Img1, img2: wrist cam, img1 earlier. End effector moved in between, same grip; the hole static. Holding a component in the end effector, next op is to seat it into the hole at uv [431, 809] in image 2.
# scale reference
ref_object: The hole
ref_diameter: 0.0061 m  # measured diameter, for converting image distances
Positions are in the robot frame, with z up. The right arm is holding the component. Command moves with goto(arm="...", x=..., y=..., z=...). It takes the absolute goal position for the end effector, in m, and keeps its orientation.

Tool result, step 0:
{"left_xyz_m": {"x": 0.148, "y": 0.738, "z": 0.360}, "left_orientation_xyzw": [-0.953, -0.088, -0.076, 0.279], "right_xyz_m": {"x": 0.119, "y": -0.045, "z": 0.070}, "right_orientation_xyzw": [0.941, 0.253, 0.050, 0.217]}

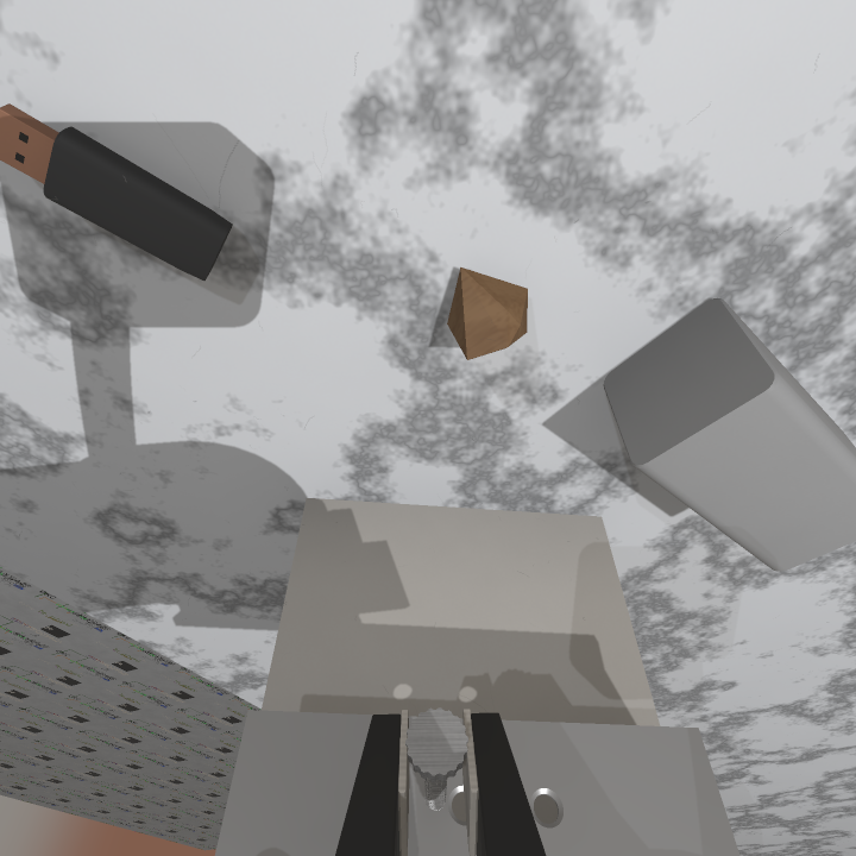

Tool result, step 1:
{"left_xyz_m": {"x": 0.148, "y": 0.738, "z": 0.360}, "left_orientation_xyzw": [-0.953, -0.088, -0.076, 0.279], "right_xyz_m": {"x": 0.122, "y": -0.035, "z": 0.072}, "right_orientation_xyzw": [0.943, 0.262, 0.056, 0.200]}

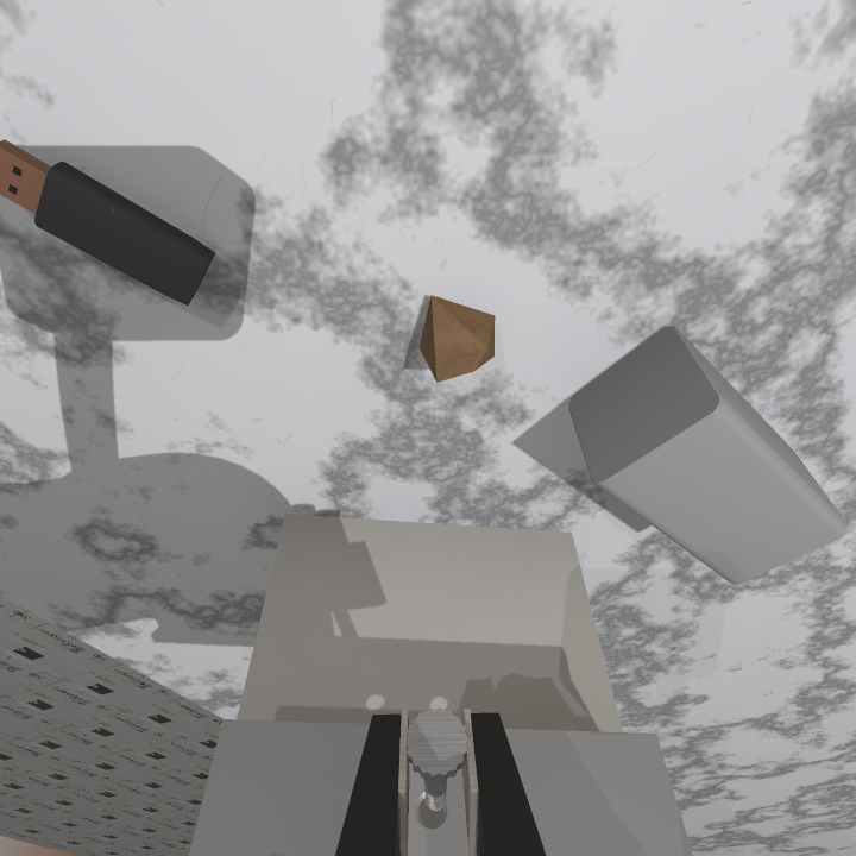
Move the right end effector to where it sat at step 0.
goto(arm="right", x=0.119, y=-0.045, z=0.070)
